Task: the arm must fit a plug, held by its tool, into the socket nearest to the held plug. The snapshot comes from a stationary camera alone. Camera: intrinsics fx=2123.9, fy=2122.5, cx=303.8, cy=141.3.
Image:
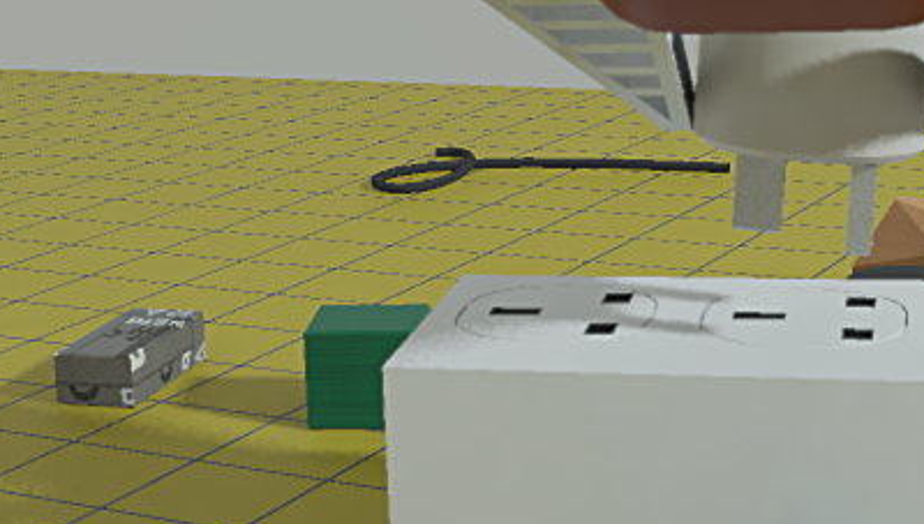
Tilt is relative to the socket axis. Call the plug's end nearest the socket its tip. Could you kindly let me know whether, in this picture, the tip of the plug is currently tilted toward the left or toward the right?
The tip is tilted toward the left.
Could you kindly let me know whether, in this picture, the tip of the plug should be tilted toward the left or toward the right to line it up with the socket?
The tip should be tilted toward the right.
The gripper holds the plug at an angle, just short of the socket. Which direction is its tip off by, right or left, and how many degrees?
Left, 5 degrees
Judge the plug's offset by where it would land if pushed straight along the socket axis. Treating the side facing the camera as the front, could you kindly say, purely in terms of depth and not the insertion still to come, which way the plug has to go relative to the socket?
Toward the back
